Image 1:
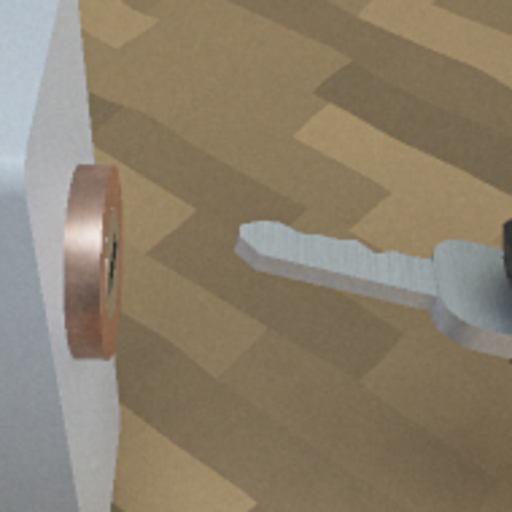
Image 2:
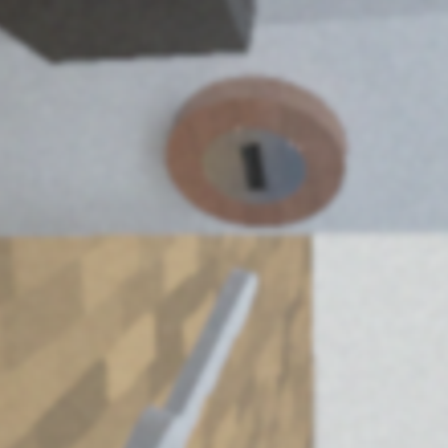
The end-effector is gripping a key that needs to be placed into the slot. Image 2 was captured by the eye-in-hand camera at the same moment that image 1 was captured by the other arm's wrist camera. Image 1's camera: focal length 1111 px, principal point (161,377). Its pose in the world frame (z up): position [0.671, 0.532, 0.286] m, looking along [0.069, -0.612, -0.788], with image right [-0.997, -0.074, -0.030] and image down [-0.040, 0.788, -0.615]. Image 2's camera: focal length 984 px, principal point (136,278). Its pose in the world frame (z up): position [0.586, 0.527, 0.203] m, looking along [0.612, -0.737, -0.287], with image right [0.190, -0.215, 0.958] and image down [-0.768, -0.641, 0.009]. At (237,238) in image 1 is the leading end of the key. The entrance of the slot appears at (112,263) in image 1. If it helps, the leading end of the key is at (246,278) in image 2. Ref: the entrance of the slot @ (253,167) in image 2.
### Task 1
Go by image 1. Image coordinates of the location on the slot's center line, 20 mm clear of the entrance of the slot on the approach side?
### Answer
(262,268)

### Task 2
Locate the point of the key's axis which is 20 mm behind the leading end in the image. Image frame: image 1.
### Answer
(379,271)

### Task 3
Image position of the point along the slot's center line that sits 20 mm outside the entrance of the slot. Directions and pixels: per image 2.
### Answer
(235,273)

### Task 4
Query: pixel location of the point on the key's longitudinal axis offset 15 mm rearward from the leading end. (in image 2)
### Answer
(206,360)

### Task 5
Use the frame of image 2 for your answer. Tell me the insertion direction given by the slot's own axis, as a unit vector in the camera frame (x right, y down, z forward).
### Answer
[0.19, -0.77, 0.61]

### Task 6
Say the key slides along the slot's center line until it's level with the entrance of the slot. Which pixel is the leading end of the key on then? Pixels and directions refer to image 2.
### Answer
(260,192)

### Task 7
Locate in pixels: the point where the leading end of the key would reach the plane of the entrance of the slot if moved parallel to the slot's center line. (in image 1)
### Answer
(116,234)

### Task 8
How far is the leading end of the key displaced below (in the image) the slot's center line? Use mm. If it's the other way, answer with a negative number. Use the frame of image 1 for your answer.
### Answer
-3.9

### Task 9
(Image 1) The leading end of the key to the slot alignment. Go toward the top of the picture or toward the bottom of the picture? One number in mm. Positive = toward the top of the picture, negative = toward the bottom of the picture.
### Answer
-3.9

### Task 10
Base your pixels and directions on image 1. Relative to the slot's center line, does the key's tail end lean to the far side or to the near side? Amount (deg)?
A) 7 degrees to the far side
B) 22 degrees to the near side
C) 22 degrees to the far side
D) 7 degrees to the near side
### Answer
A

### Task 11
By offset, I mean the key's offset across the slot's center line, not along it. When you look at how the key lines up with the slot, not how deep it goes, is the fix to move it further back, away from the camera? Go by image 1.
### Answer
No

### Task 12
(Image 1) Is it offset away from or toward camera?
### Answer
Away
